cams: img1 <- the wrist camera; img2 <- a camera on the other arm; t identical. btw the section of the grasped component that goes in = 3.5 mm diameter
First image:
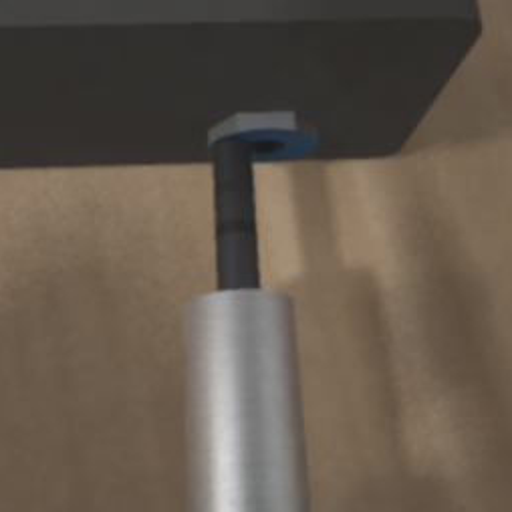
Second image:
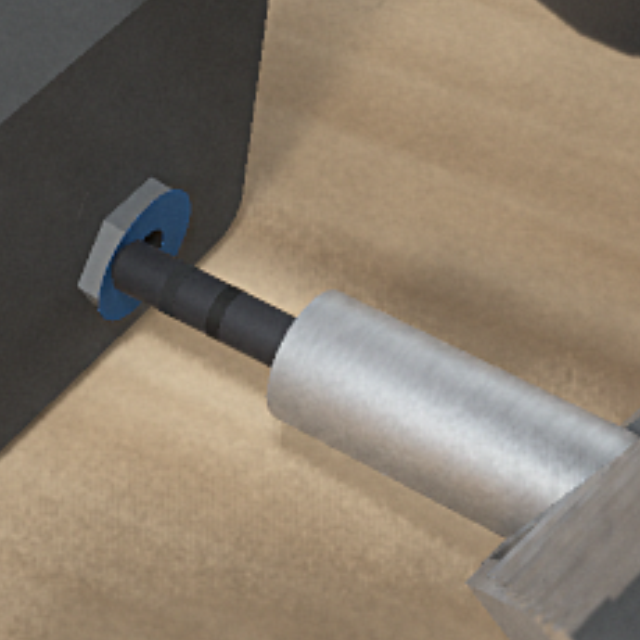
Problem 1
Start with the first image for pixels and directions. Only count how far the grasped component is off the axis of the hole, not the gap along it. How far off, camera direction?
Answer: 2.3 mm too close to the camera.
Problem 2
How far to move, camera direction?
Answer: 2.3 mm away from the camera.
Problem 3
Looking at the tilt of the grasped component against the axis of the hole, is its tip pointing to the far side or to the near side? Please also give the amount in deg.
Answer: 7 degrees to the far side
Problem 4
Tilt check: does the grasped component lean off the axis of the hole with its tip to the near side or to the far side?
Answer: far side
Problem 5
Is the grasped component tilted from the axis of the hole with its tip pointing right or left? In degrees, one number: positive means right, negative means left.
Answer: -1
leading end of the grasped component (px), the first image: (231, 143)
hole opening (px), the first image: (263, 146)
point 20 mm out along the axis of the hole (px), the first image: (276, 384)
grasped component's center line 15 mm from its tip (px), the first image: (240, 317)
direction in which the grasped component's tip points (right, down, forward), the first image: [-0.05, -0.86, 0.52]
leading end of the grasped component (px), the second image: (122, 261)
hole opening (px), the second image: (144, 255)
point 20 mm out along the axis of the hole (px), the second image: (405, 414)
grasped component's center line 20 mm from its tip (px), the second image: (392, 397)
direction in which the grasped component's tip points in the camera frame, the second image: [-0.75, -0.38, 0.55]
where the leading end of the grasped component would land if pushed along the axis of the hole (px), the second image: (118, 259)
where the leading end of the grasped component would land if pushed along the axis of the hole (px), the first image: (231, 139)
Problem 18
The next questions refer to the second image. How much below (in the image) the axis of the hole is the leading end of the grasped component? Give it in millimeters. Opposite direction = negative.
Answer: +1.1
